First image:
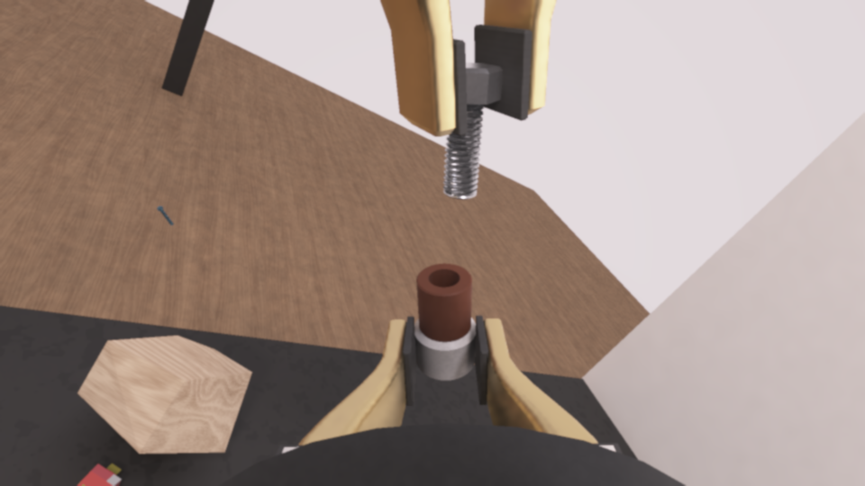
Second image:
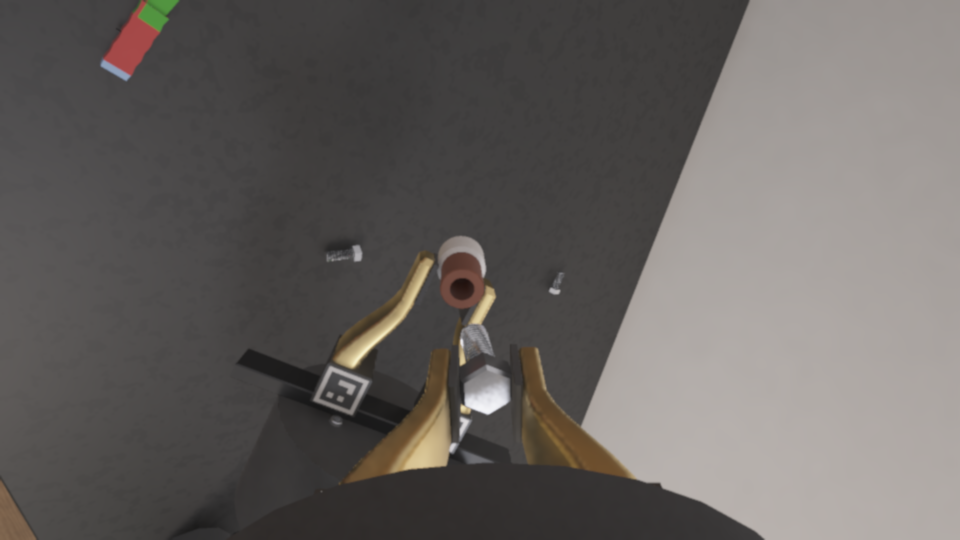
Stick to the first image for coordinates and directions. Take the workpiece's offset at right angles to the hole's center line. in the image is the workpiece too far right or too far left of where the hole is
too far right

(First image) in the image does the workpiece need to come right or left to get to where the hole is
left

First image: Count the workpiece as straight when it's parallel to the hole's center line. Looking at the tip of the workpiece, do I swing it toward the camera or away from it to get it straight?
Away

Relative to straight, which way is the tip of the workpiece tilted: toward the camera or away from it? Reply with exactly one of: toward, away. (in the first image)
toward

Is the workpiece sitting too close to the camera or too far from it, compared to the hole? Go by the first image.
Too close

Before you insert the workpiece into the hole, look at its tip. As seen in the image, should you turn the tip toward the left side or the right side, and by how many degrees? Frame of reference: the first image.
The right side, 3.5 degrees

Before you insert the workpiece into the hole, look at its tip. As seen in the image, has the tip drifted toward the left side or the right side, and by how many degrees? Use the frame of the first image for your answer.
The left side, 3.5 degrees
